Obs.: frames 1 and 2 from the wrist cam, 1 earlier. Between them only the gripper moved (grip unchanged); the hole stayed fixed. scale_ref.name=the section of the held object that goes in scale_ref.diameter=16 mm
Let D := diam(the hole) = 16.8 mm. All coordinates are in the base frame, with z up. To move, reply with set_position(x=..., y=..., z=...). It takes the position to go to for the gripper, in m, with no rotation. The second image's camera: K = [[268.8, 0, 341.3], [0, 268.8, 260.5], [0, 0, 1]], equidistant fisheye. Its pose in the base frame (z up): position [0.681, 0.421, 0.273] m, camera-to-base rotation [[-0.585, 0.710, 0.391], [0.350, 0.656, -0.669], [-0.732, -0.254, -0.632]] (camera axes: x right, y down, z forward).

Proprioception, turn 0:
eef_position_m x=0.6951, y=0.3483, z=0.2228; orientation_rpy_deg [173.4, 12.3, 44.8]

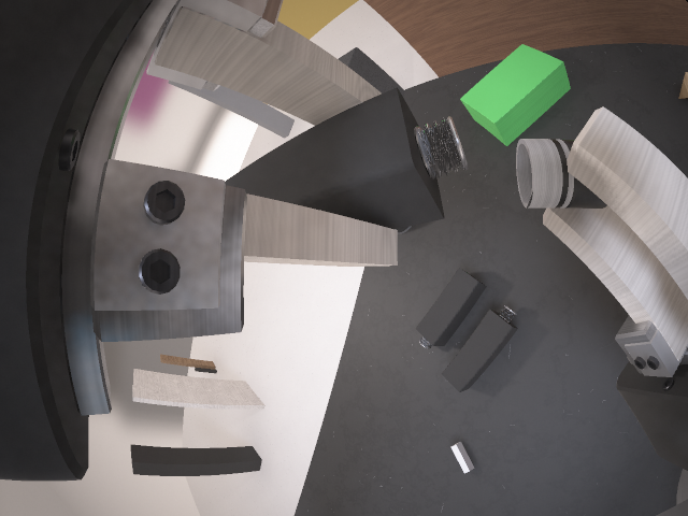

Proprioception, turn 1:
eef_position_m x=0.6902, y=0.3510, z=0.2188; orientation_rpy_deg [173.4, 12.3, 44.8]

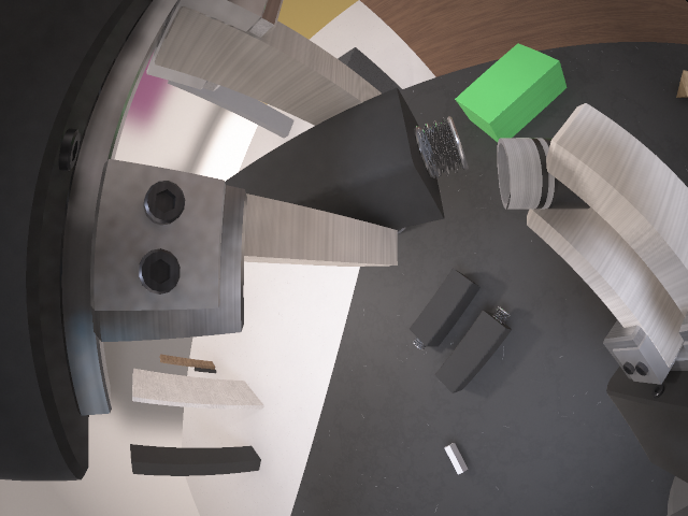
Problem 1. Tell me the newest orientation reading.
[173.4, 12.3, 44.8]
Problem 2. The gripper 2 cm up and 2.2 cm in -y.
set_position(x=0.6902, y=0.3290, z=0.2388)
